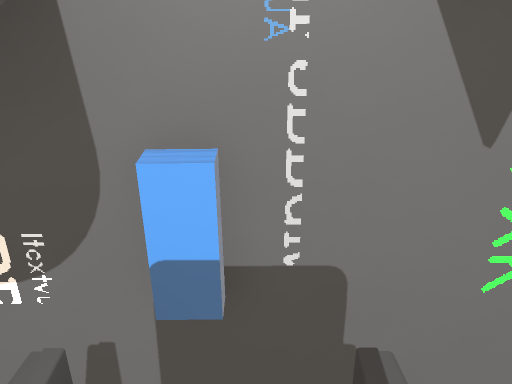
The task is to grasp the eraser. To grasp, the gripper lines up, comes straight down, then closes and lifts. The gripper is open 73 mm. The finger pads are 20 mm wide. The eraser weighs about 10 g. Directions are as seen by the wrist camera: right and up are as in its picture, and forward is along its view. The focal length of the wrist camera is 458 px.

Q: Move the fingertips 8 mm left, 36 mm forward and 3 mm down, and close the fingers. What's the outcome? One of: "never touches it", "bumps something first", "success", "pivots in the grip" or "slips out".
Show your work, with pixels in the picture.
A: Open fingertips: (91, 346) and (305, 345)
Their height above the table: 6 mm
Way in: clear.
Between the pads: nothing. They close 6 mm to the side of it.
Answer: never touches it
